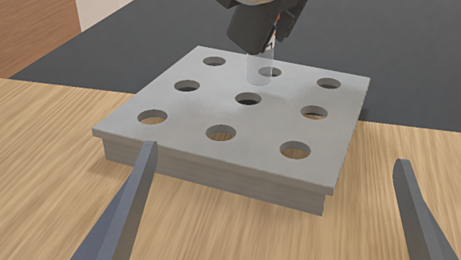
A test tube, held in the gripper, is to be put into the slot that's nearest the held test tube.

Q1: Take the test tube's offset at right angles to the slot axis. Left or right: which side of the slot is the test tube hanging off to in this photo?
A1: right

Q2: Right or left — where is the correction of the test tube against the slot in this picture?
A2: Left

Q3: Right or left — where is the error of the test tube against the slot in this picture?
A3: Right

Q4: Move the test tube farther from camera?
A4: No

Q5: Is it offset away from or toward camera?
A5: Away
